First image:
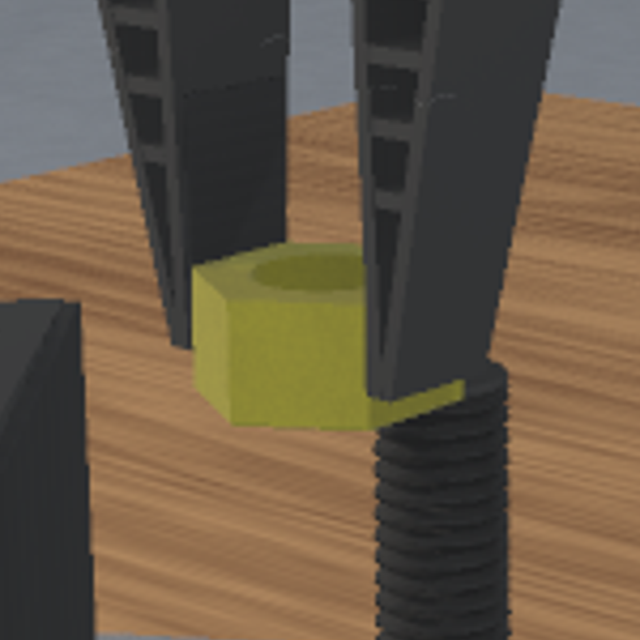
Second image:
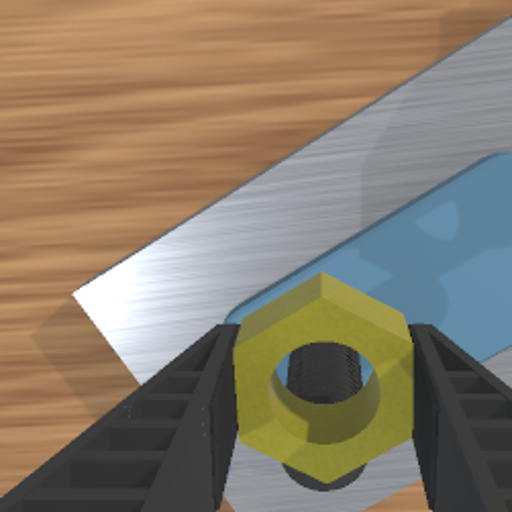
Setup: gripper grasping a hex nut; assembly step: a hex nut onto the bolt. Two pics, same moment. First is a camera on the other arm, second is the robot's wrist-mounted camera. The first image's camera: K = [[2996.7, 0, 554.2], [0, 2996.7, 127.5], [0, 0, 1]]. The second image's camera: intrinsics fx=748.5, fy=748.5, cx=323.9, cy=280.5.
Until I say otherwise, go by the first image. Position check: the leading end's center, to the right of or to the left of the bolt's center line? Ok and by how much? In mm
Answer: Left, 12.5 mm
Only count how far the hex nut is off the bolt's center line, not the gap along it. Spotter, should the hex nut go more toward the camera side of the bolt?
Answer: No
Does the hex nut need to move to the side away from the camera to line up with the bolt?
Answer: Yes
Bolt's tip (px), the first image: (440, 370)
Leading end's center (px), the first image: (327, 394)
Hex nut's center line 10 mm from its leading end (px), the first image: (325, 304)
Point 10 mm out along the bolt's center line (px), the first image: (439, 284)
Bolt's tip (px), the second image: (324, 453)
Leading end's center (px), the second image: (324, 358)
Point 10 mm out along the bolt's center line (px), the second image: (324, 484)
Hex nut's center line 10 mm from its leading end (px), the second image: (324, 383)
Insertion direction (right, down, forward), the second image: [0.00, -0.28, 0.96]
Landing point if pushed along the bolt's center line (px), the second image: (324, 355)
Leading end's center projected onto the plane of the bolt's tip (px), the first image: (327, 406)
